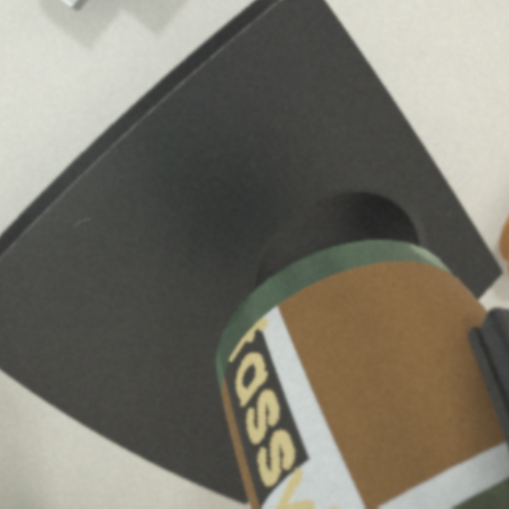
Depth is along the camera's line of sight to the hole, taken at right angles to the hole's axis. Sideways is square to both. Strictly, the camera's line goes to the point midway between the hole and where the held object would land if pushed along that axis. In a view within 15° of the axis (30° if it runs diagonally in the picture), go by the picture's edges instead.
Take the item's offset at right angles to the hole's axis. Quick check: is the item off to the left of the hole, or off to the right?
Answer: It's off to the left.
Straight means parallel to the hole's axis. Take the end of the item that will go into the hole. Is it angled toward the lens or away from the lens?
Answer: Toward the lens
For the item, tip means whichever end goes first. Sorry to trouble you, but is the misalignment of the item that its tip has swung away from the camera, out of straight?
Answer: No
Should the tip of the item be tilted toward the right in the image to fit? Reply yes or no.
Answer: no
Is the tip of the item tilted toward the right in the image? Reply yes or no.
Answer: yes
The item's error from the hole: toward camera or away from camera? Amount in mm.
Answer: Toward camera, 14.4 mm.
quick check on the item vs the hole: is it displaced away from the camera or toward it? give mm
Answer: toward the camera, 14.4 mm
